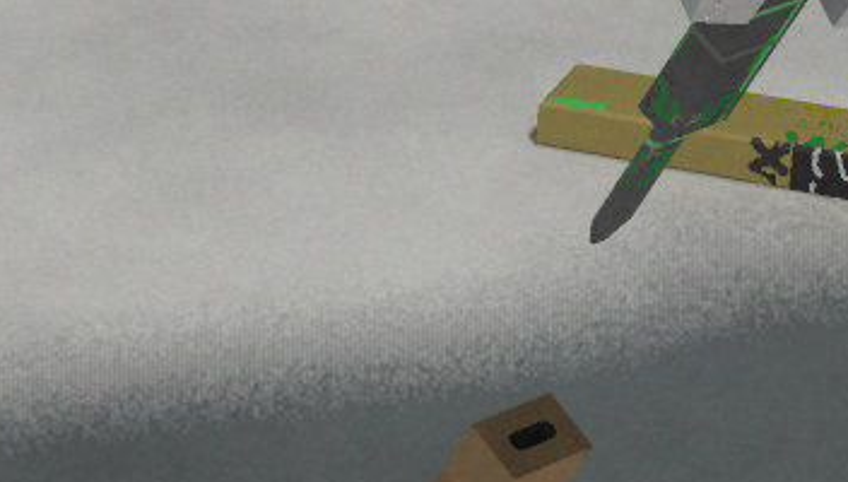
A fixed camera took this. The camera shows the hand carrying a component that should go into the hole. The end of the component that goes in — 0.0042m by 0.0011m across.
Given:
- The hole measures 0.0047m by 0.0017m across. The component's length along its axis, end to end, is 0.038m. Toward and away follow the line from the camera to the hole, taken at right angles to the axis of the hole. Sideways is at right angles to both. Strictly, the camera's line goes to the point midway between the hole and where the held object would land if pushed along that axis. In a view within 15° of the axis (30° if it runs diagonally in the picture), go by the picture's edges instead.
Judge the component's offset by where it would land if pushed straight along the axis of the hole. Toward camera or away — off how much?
2.3 mm away from the camera.

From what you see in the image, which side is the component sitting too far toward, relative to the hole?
The left
